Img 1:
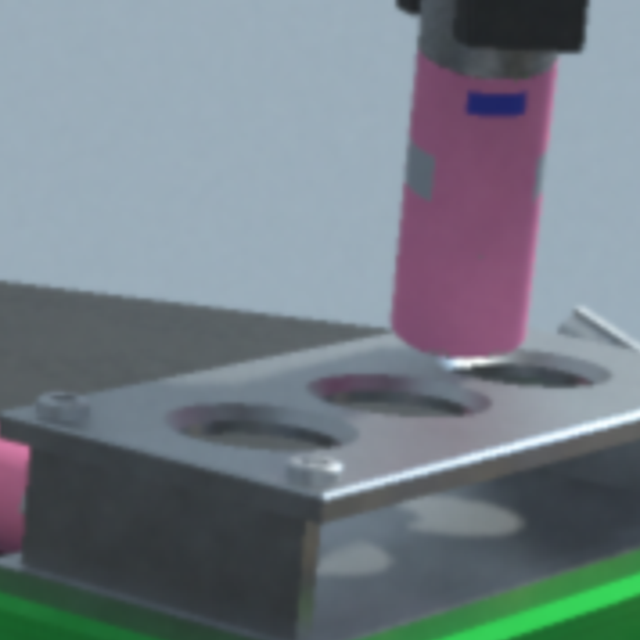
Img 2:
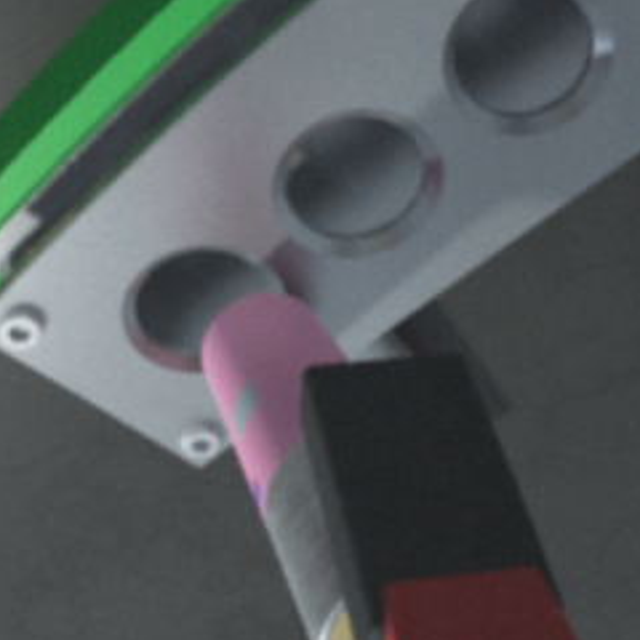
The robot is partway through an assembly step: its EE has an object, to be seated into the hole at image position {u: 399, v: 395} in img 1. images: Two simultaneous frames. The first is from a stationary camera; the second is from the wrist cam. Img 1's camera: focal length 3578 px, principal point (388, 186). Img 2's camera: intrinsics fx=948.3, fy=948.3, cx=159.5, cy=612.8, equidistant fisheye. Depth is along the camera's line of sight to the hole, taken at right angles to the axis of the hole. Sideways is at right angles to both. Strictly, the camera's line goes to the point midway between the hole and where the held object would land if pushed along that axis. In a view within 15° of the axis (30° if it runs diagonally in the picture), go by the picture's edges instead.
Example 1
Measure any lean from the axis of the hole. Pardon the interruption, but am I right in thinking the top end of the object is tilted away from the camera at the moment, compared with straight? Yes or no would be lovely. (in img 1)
No
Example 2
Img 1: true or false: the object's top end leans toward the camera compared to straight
true
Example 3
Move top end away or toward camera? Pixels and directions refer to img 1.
away
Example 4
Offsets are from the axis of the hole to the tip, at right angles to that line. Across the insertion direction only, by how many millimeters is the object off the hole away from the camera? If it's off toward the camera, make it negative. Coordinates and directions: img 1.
+27 mm
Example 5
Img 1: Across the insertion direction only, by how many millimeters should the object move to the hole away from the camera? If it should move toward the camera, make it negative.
-27 mm
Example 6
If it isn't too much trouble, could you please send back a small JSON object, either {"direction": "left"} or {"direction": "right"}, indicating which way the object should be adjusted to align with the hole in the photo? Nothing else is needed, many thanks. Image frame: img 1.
{"direction": "left"}
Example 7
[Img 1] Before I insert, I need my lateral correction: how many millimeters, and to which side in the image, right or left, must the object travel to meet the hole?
7 mm, left
